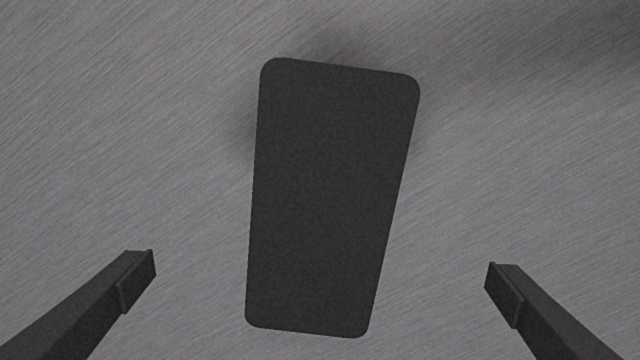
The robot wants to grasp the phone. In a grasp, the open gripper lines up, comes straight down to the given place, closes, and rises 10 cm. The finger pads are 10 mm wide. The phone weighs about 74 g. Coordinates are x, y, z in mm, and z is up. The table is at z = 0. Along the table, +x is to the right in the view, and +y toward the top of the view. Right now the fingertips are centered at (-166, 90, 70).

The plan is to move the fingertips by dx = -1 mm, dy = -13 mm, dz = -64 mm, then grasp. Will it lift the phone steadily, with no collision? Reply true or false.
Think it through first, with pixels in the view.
Open fingertips: (217, 212) and (425, 219)
Their height above the table: 6 mm
Way in: clear.
The fingers overlap it by 3 mm from their tips.
Width at the pads: 71 mm
Once gripped, the pads press on it about 5° from head-on.
Weight: about 74 g
Center of mass: (321, 215), 2 mm horizontally from the middle of where it's gripped
The pads can hold that.
Answer: true

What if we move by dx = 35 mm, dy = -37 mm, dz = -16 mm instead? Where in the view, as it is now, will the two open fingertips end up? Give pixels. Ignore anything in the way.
(275, 319) and (541, 329)

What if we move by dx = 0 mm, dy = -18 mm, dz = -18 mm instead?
(184, 276) and (458, 286)

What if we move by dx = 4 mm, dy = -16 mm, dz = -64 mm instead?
(226, 218) and (433, 226)

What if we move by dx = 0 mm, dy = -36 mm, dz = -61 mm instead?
(221, 254) and (423, 262)

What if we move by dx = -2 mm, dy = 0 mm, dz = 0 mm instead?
(149, 262) and (480, 274)

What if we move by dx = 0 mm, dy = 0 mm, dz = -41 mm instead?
(200, 208) and (445, 217)

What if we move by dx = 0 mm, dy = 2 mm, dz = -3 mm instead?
(158, 250) and (482, 262)
